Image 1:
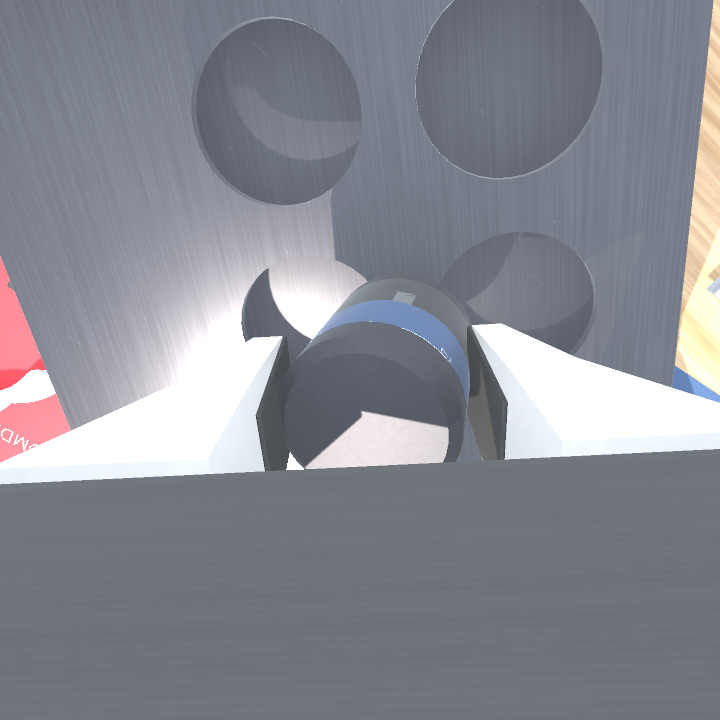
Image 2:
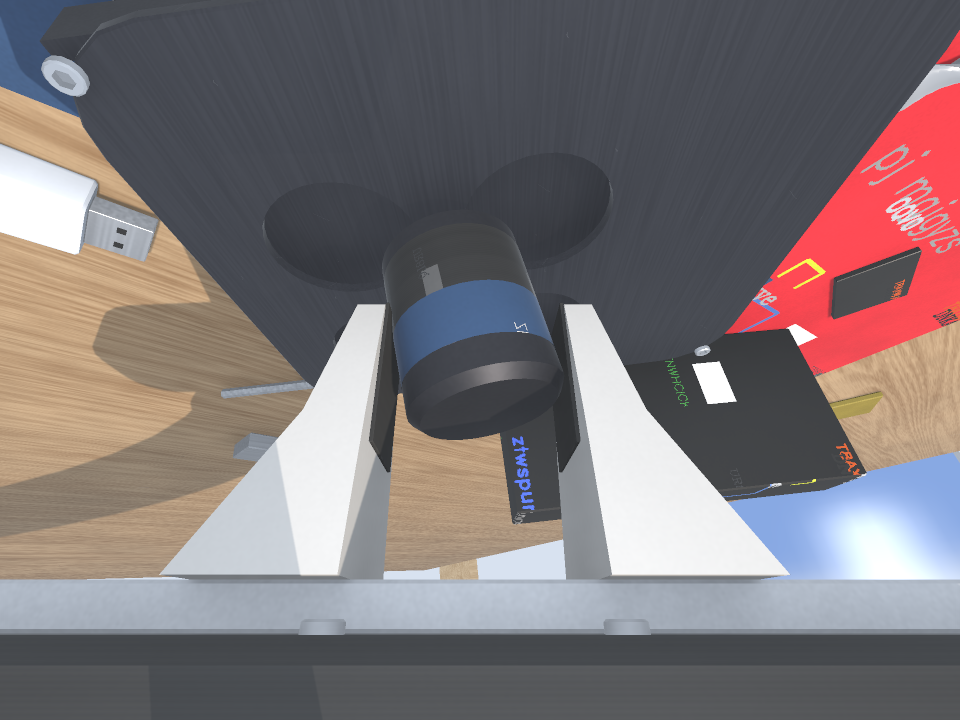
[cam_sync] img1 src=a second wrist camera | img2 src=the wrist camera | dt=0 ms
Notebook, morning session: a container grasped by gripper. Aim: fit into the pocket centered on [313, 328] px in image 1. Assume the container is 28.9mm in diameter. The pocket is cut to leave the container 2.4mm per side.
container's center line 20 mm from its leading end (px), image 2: [468, 332]
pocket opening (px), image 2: [537, 219]
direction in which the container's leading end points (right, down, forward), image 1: [0.23, -0.40, 0.89]
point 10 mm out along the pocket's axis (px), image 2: [545, 252]
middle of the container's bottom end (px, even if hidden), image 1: [403, 339]
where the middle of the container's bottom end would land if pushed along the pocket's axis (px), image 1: [405, 325]
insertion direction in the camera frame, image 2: [-0.10, -0.86, 0.49]
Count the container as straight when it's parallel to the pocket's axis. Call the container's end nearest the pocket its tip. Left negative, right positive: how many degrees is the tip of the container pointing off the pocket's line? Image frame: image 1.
6.8°
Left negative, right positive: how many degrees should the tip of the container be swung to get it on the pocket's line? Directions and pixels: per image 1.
-6.8°
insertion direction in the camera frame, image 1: [0.11, -0.42, 0.90]
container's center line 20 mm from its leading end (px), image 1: [385, 380]
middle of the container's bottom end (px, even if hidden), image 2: [448, 255]
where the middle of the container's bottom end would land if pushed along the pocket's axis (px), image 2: [446, 228]
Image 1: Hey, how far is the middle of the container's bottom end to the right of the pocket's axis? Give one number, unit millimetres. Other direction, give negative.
19.3
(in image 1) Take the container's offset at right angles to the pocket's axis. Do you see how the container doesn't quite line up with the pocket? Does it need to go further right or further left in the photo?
It needs to go further left.
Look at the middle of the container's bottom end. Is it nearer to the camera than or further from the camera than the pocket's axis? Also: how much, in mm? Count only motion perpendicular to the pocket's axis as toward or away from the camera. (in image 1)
7.6 mm nearer
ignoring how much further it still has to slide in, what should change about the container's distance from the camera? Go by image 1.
make it farther
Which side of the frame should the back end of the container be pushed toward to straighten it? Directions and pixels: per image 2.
Left
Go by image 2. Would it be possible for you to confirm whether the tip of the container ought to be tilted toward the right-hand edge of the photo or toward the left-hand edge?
It ought to be tilted toward the right-hand edge.
